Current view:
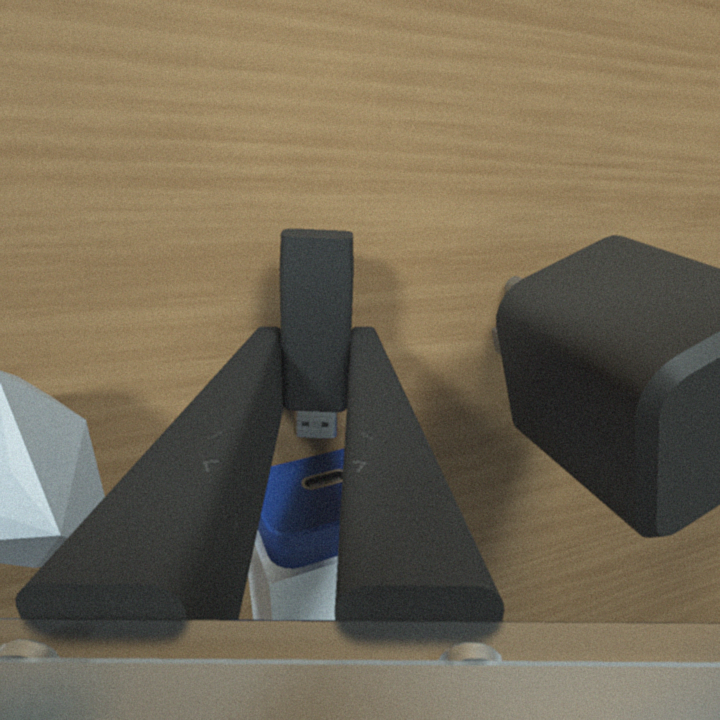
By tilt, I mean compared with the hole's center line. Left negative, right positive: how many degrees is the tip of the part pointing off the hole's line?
-2°
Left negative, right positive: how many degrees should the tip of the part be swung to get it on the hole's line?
2°
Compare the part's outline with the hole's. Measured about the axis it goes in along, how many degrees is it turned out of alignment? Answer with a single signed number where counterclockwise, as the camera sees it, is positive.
-24 degrees
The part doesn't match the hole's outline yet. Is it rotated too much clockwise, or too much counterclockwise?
It's rotated too much clockwise.
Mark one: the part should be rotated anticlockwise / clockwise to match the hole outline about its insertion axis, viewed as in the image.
anticlockwise
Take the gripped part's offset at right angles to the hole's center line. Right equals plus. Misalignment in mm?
-1.7 mm
